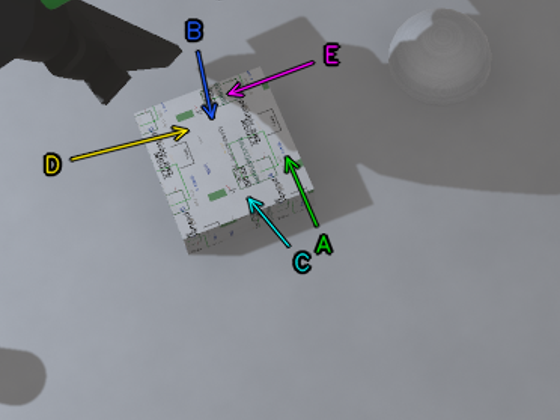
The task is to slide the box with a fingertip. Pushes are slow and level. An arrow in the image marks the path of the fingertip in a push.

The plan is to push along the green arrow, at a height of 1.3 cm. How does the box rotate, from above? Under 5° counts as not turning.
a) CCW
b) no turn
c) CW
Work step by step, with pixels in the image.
The push goes from (316, 225) to (287, 158).
In the image, it goes mostly up.
The center of mass is at (224, 159).
The push's line passes right of the center of mass.
Pushing up, right of the center of mass, turns it counterclockwise.
Answer: a
